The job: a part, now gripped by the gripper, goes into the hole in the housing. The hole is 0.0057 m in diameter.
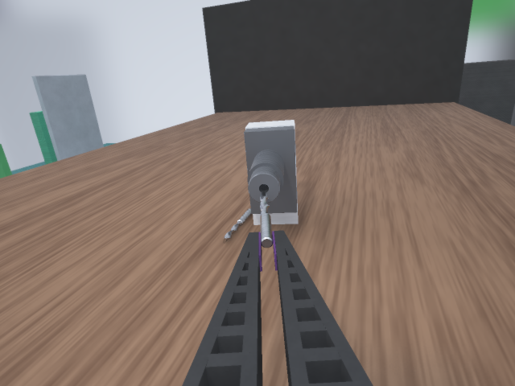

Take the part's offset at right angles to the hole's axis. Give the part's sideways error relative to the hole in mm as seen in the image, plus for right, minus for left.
+0.9 mm
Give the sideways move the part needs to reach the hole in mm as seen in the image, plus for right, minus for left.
-0.9 mm
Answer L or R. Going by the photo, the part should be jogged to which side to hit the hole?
L
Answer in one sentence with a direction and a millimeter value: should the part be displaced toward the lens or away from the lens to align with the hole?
It should be displaced 3.5 mm toward the lens.
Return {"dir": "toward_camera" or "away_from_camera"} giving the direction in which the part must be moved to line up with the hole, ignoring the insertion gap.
{"dir": "toward_camera"}
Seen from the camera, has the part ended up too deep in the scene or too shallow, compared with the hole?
Too deep
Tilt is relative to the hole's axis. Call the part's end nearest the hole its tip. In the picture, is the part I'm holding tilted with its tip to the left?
Yes
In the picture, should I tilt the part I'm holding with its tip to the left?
No
